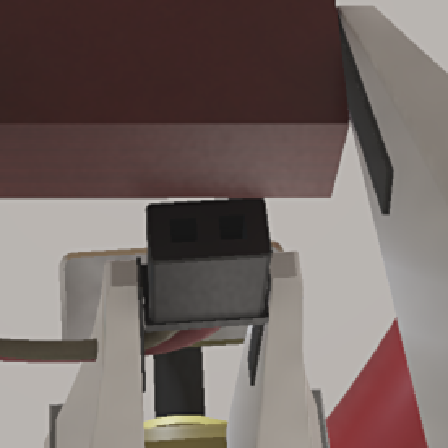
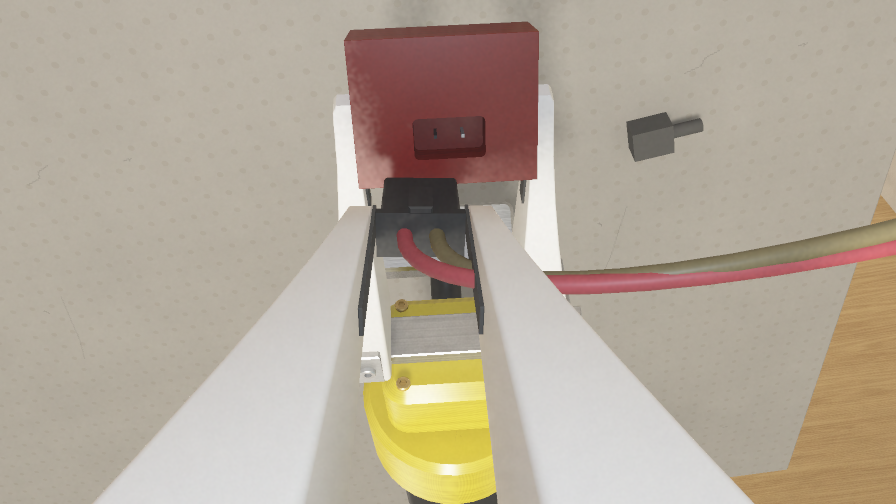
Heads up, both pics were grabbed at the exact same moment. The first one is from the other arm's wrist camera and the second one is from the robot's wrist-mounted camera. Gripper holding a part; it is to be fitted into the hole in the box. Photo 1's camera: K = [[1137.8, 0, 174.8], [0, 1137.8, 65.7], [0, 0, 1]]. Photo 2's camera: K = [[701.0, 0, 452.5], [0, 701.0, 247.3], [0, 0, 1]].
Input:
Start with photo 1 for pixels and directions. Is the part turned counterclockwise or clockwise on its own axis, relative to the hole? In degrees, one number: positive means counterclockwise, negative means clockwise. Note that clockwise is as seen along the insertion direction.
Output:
-4

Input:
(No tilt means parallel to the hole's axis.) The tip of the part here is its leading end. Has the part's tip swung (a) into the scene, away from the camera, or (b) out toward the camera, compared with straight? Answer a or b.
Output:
a

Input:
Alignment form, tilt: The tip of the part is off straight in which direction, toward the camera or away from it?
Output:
The tip is off straight by 2° away from the camera.

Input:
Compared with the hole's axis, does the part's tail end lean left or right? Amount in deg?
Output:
0 degrees

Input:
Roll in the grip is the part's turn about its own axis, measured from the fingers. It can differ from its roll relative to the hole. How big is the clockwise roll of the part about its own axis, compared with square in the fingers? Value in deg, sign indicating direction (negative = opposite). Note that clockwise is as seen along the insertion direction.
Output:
1

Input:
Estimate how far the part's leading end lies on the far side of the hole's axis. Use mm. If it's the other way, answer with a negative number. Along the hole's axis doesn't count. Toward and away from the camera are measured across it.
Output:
-9.0
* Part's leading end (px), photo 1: (208, 228)
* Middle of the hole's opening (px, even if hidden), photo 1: (151, 121)
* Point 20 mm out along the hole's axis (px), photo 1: (152, 201)
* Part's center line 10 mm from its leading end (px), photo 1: (206, 266)
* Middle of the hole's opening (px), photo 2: (449, 138)
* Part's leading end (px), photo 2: (420, 196)
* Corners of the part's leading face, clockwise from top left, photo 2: (384, 177), (456, 177), (455, 215), (384, 214)
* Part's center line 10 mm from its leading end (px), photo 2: (420, 215)
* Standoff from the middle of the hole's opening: 9.8 mm
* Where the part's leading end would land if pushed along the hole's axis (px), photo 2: (420, 180)
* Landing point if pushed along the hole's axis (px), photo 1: (211, 189)

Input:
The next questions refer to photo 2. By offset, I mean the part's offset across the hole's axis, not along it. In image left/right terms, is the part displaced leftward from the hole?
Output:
Yes

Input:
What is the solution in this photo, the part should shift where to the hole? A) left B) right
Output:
B
